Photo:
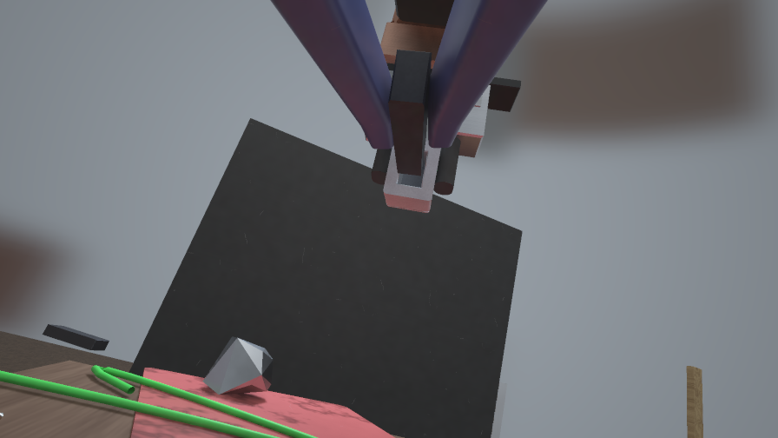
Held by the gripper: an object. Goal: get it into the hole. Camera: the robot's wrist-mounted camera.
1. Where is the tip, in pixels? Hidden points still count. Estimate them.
[411, 156]
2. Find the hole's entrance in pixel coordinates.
[412, 167]
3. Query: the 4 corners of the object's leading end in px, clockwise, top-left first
[404, 138], [424, 140], [419, 175], [399, 172]
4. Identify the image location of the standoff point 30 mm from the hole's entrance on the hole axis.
[412, 140]
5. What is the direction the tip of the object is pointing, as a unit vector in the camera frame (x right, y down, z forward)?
[0.07, 0.21, 0.97]
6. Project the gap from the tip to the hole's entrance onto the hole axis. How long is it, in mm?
18.1 mm
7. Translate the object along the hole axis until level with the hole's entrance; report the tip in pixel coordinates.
[411, 171]
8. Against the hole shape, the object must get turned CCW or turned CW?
CW
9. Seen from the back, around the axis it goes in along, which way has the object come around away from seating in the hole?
Counterclockwise
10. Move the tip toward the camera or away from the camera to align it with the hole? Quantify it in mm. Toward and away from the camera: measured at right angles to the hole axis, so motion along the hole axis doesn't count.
away, 2.2 mm
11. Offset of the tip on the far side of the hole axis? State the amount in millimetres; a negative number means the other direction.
-2.2
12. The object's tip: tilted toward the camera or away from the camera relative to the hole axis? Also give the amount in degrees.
away, 1°
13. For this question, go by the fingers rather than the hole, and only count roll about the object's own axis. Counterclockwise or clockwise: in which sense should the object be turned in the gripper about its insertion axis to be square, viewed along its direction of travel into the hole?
Counterclockwise
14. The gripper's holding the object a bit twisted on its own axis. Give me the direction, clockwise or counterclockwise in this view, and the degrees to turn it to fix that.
Counterclockwise, 8°
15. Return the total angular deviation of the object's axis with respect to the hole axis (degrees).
1°
